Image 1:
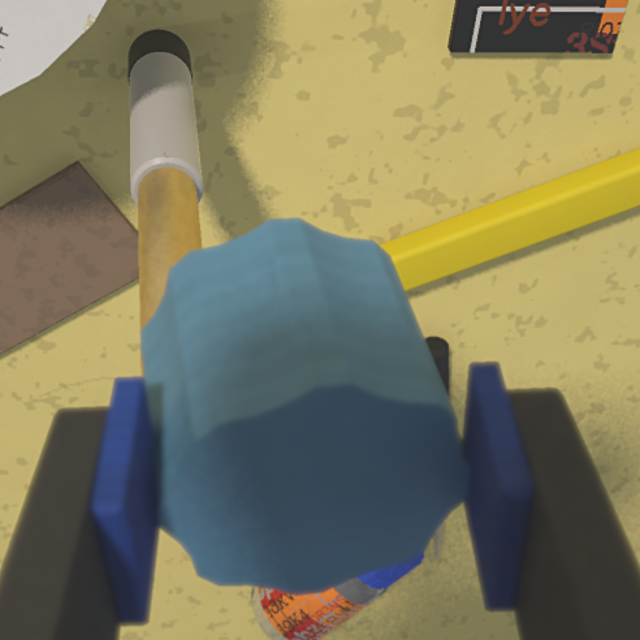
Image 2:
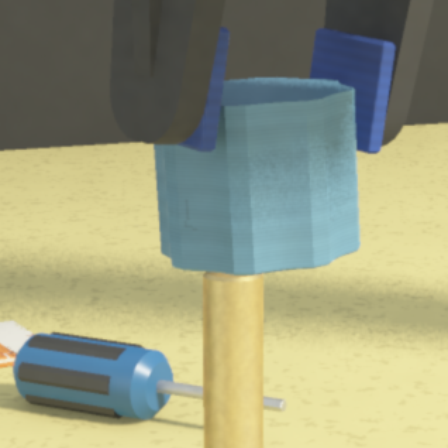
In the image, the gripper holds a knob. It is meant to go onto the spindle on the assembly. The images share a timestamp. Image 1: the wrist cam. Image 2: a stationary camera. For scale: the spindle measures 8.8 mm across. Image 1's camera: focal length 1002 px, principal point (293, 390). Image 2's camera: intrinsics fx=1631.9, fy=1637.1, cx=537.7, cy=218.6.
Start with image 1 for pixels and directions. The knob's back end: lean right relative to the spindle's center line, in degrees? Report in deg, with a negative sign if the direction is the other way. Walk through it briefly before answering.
Leading end at (277, 330)
20 mm back along its center line: (317, 488)
If it were straight, that would be at (304, 487)
The difference has a component of 13.1 px right
At about 12.22 px/mm, that's 13.1 / 12.22 = 1.1 mm
Its back end leans asin(1.1 / 20) = 3° that way, so its leading end points left
Final answer: 3
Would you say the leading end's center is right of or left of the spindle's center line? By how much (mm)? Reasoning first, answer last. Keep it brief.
Leading end at (277, 330), spindle at (180, 424)
Gap along the axis ≈ 7.6 mm
Pushed straight on, it lands at (268, 282)
Its miss has a component of 102.5 px right
Scale that way ≈ 9.33 px/mm
Offset = 102.5 / 9.33 = 11.0 mm
Final answer: Right, 11.0 mm
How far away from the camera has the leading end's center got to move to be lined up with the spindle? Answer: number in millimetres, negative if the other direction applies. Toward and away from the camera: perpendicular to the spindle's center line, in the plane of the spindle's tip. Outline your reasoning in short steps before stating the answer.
Image 1: leading end at (277, 330), spindle at (180, 424)
Image 2: leading end at (261, 251), spindle at (233, 271)
Let g be the gap along the axis, d the offset away from image 1's camera, and s the offset to the right in image 1
s ≈ 11.0 mm
In image 1 it looks -8.5 mm out along the axis: 0.71 g + 0.71 d - 0.05 s = -8.5
In image 2 it looks 2.6 mm out along the axis: 0.97 g + 0.17 d - 0.14 s = 2.6
Solving: g = 7.6 mm, d = -18.8 mm
Final answer: 18.8
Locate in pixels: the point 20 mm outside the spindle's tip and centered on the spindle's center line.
(189, 567)
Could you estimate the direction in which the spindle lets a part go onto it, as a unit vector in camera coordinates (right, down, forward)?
[-0.12, -0.68, 0.72]
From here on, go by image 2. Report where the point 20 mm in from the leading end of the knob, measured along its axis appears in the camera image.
(253, 101)
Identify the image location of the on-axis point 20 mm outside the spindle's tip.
(233, 135)
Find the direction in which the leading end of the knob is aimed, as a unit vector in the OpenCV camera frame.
[0.02, 0.98, 0.22]
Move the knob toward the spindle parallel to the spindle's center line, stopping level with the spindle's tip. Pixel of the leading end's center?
(261, 307)
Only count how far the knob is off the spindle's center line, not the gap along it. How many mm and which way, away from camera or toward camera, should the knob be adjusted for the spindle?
21.6 mm away from the camera.
